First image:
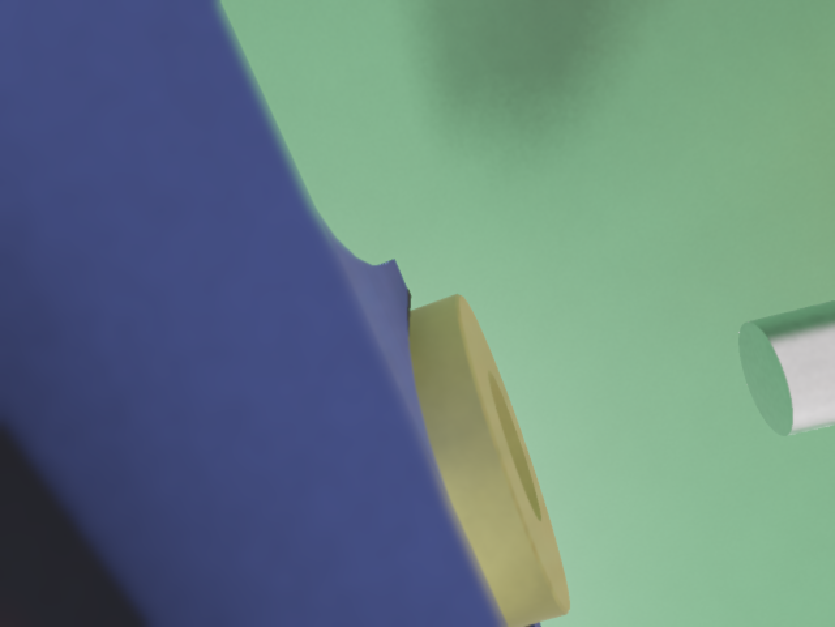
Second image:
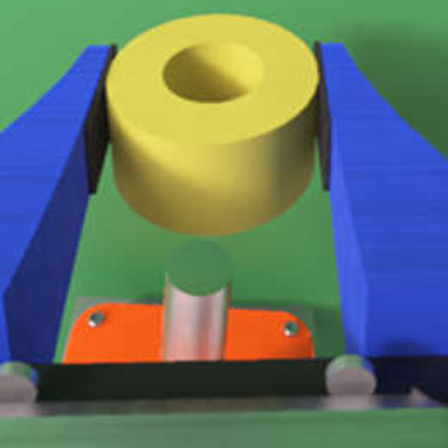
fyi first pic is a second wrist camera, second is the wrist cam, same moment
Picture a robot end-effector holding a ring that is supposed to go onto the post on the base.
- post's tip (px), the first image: [764, 378]
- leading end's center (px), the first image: [514, 443]
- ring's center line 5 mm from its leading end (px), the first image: [473, 456]
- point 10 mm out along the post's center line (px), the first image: [674, 399]
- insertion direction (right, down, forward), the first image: [0.96, -0.26, -0.13]
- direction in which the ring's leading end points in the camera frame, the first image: [0.93, -0.34, -0.15]
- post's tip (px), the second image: [200, 266]
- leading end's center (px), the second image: [215, 155]
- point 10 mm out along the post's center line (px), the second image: [203, 225]
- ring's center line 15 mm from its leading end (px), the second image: [213, 84]
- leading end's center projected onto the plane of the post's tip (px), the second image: [204, 278]
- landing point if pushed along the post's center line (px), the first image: [774, 382]
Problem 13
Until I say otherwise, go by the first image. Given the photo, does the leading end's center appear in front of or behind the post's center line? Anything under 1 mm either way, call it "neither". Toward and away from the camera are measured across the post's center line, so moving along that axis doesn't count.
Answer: in front
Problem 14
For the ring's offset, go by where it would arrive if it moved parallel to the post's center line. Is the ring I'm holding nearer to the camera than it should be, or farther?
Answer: It's nearer than it should be.
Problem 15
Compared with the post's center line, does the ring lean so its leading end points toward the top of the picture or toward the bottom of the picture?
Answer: up
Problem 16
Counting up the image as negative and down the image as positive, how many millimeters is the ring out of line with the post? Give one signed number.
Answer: +0.6 mm
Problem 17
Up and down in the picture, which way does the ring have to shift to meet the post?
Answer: Up
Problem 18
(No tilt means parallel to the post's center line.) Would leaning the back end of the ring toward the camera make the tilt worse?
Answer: No
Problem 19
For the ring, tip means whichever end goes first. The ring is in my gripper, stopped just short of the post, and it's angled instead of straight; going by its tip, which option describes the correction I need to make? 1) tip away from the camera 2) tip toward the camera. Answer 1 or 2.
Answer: 1
